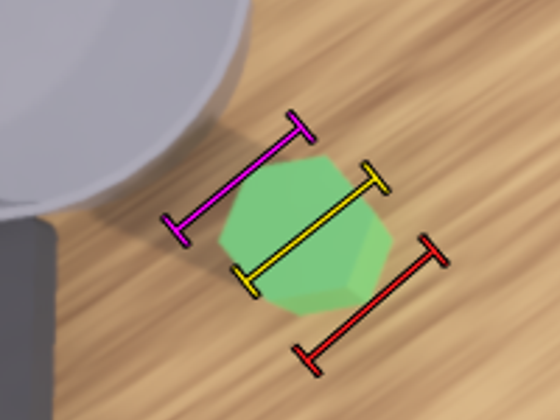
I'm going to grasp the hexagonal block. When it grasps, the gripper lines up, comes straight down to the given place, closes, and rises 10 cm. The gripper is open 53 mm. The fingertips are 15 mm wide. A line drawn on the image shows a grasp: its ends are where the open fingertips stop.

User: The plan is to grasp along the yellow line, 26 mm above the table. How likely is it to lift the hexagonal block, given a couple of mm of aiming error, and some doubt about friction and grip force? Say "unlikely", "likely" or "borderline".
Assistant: likely
